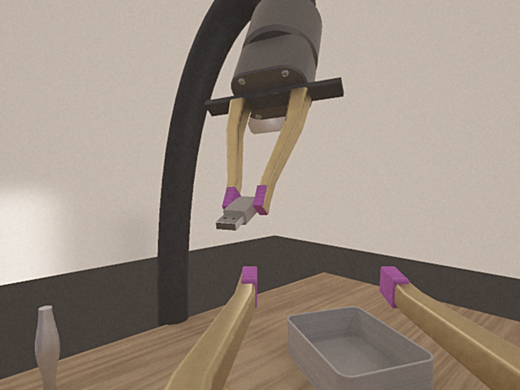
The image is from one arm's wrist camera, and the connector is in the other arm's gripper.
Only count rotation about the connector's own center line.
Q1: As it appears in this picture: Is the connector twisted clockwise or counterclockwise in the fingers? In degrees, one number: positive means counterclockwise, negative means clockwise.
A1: -5
